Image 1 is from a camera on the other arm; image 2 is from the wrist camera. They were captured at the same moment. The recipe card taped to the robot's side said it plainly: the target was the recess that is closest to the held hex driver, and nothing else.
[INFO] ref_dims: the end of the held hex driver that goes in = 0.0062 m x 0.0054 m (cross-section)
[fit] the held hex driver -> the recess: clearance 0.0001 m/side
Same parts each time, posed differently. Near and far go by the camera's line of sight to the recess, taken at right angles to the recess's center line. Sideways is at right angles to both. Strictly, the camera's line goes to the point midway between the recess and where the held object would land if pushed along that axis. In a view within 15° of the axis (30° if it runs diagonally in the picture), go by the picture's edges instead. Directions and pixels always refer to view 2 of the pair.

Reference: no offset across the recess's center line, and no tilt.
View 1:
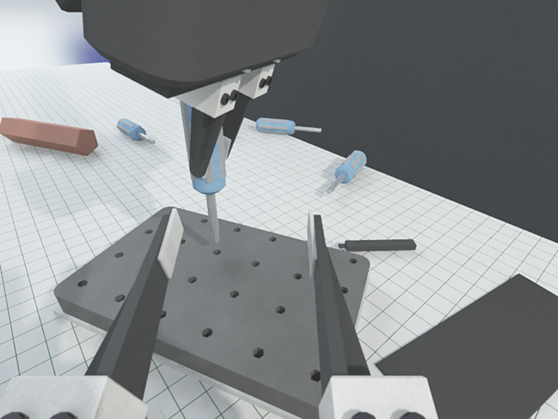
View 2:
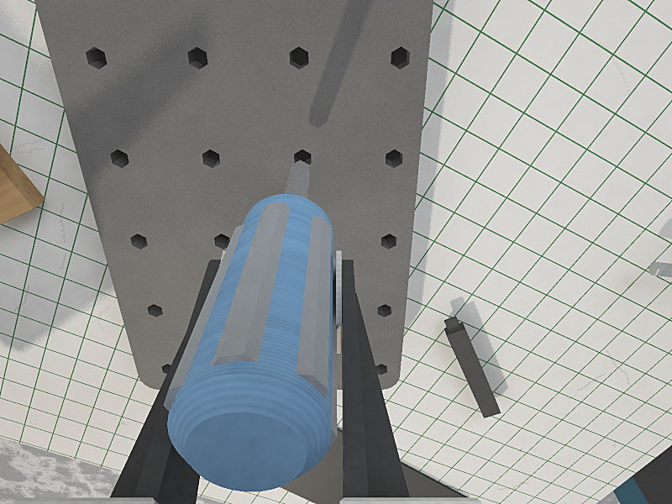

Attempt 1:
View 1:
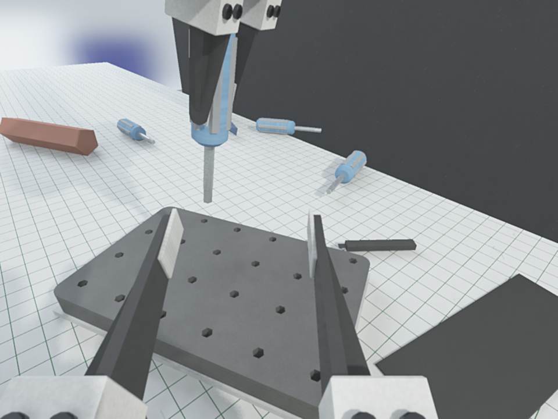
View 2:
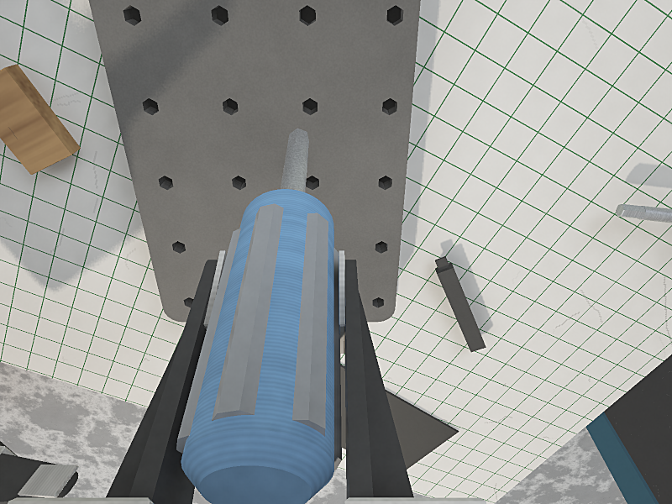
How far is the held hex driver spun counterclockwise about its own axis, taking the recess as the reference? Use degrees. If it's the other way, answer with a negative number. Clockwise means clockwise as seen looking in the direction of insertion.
7
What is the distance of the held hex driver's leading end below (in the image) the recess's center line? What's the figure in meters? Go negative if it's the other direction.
-0.0020
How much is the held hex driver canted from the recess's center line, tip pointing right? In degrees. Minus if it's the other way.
0
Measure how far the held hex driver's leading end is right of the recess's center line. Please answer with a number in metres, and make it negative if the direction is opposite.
-0.0012
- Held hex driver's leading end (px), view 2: (299, 137)
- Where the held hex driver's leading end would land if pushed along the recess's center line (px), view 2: (306, 101)

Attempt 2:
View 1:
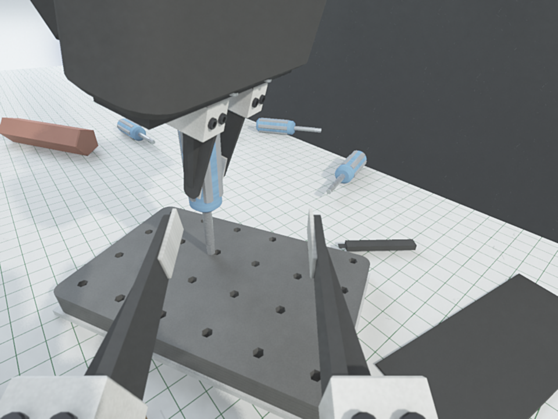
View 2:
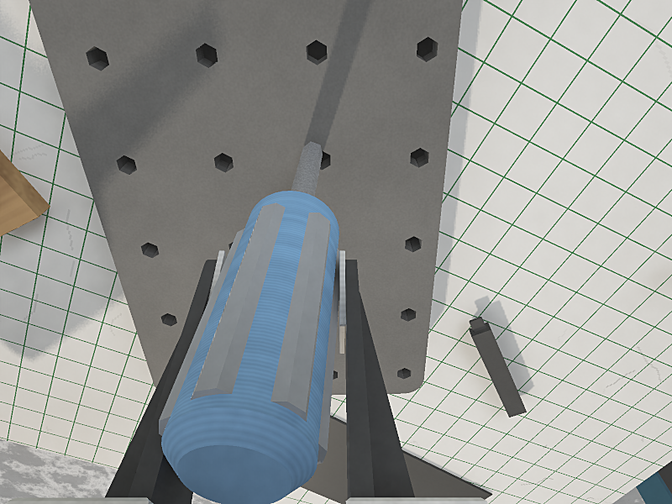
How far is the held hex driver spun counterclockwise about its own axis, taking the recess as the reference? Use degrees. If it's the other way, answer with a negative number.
8
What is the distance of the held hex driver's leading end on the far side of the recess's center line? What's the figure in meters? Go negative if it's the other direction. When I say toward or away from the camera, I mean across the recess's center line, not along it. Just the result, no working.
-0.0030
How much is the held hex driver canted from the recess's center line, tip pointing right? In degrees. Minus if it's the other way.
3
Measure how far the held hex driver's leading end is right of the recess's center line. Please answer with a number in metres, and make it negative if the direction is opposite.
-0.0028
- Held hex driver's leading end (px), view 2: (313, 150)
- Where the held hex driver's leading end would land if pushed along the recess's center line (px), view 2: (313, 150)

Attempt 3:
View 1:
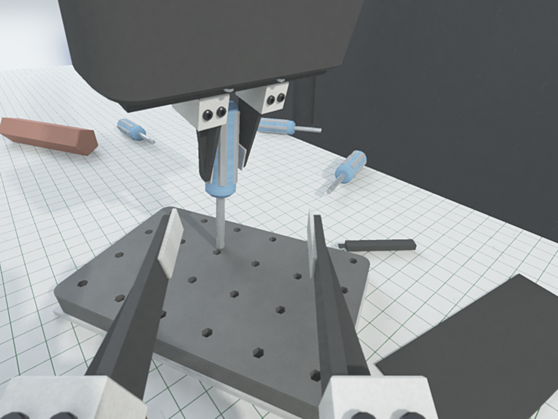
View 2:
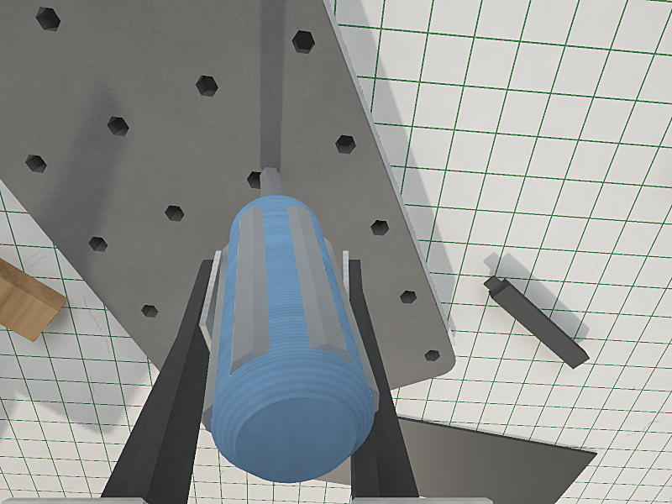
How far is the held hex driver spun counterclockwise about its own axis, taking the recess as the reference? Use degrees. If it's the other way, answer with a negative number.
0
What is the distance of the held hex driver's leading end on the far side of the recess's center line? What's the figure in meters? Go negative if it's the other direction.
-0.0035
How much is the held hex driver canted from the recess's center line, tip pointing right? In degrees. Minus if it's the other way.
-7
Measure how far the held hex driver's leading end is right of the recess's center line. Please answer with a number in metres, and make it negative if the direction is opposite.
0.0034
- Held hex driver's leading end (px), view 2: (270, 175)
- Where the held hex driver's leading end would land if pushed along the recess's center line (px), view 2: (270, 174)
